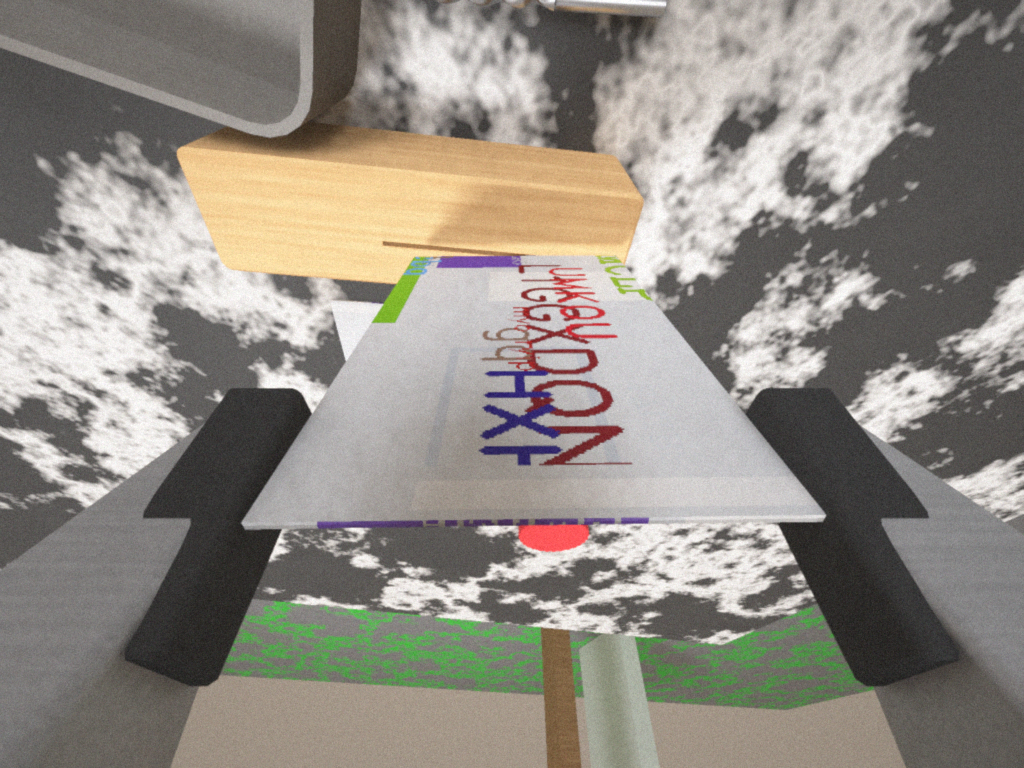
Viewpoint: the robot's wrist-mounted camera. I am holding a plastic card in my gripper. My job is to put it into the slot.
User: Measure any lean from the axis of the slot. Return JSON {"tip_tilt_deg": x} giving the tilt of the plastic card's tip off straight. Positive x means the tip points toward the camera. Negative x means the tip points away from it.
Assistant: {"tip_tilt_deg": -11}
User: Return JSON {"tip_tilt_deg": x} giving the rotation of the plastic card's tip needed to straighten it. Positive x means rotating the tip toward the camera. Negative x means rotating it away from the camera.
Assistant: {"tip_tilt_deg": 11}
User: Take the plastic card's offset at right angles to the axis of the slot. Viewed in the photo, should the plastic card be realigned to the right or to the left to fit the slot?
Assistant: Left
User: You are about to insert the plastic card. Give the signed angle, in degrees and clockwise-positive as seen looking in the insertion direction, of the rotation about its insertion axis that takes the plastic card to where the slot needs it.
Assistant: +6°
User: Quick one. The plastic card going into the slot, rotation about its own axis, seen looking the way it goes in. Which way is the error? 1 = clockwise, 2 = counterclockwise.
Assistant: 2
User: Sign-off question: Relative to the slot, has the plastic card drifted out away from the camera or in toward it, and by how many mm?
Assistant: In toward the camera, 2.1 mm
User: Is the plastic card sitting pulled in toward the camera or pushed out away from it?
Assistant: Pulled in toward the camera, 2.1 mm.
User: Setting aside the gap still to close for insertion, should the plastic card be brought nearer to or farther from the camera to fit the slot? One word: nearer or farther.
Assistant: farther
